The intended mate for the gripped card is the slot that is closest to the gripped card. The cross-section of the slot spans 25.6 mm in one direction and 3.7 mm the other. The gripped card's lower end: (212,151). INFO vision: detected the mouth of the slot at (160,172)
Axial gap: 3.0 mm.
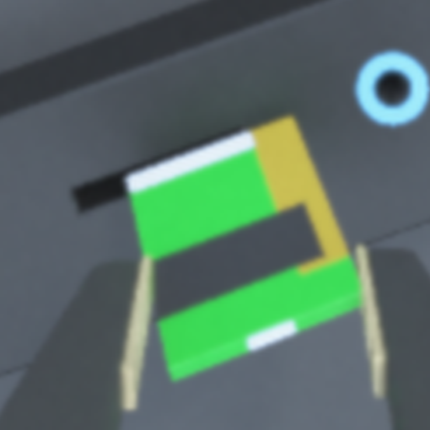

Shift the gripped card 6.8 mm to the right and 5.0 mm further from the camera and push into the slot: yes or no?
No. That move goes the wrong way. Tilt the gripped card's tail end 16° to the left and 17° nearer to the camera, pivoting on its leading end. Turn it 4° anticlockwise, as seen from its tail end. Move the gripped card 6.8 mm to the left and 5.0 mm further from the camera. Then push it straight in.
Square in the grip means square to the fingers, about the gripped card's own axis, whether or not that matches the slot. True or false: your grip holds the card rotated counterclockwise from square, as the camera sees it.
True
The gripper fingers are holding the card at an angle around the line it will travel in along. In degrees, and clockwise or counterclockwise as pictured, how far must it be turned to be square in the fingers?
11 degrees, clockwise
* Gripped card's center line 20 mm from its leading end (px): (245,259)
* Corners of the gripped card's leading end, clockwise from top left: (127,176), (291,115), (294,126), (131,188)
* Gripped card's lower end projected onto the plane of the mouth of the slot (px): (212,143)
